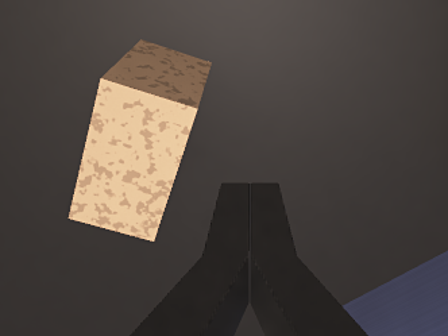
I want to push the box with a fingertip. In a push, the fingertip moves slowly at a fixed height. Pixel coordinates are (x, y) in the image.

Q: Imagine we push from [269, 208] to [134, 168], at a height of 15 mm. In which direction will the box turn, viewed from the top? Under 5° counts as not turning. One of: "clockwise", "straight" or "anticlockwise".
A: clockwise

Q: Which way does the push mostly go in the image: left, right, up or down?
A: left
